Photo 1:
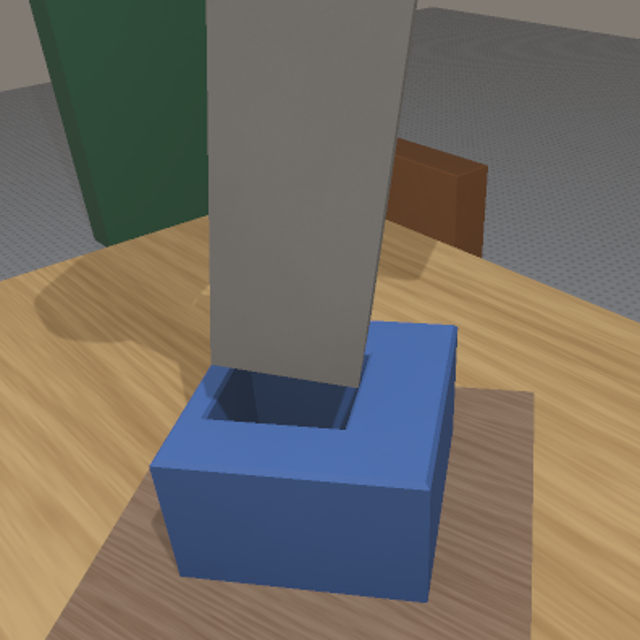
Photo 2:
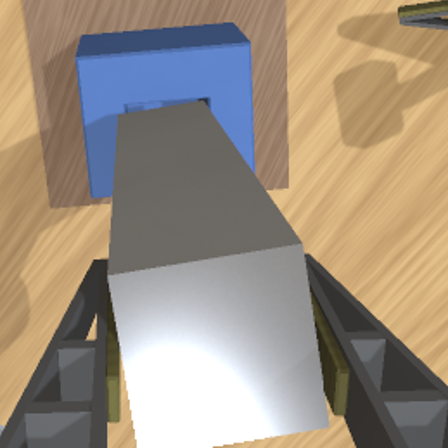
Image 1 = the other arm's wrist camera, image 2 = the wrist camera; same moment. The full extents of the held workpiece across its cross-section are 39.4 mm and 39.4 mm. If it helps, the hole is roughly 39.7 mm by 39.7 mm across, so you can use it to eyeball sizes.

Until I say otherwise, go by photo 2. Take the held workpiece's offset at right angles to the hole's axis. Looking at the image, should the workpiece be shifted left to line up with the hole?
No
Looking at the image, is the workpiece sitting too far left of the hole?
Yes
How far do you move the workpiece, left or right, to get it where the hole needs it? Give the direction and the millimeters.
1.7 mm right
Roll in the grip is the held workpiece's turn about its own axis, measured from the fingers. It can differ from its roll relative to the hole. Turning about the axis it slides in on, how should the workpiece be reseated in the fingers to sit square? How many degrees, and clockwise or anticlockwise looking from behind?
8 degrees clockwise
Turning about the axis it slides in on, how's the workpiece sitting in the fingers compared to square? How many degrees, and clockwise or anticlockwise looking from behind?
8 degrees anticlockwise
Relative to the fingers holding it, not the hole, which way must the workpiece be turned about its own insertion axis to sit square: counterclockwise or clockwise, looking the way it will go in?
Clockwise
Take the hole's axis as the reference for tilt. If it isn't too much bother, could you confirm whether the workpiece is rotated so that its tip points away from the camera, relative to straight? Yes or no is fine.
Yes
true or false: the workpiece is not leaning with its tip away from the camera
false
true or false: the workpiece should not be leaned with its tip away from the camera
true
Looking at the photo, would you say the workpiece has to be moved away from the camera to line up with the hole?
Yes
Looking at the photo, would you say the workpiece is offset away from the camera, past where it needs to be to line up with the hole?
No
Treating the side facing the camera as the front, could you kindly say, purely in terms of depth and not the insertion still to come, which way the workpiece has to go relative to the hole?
Toward the back
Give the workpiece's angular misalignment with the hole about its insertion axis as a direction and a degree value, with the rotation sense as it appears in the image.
anticlockwise 5 deg
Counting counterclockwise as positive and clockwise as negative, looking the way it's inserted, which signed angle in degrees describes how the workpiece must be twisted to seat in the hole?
-5°
